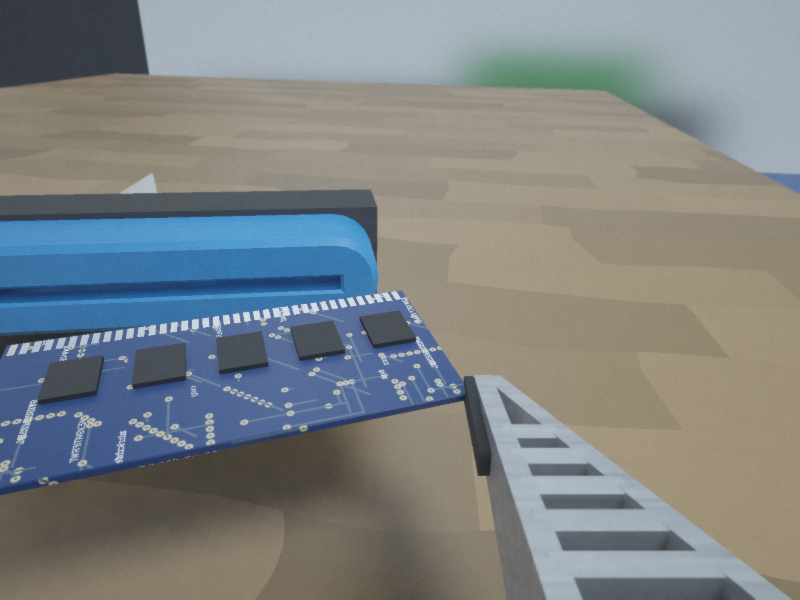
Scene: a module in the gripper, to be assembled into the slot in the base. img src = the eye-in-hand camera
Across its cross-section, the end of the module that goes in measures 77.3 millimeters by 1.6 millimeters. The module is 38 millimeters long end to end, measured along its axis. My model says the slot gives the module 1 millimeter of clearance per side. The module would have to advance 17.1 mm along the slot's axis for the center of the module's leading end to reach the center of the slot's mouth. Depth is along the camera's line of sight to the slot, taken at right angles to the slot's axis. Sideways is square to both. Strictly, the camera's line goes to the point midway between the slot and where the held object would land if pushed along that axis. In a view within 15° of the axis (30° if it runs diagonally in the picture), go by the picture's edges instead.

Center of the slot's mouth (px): (168, 290)
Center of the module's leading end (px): (223, 318)
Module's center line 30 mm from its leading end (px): (233, 411)
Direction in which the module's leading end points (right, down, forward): [-0.31, -0.47, 0.82]
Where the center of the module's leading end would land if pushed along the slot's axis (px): (232, 284)

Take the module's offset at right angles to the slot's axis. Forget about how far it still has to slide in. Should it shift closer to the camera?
No

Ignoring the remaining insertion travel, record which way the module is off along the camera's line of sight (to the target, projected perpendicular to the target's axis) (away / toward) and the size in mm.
Toward, 7.3 mm

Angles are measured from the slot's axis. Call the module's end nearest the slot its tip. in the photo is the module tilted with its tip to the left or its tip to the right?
left

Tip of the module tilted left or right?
Left

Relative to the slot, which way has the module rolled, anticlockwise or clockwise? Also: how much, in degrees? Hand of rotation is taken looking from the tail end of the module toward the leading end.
Anticlockwise, 1°

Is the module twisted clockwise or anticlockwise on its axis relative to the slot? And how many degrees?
Anticlockwise, 1°
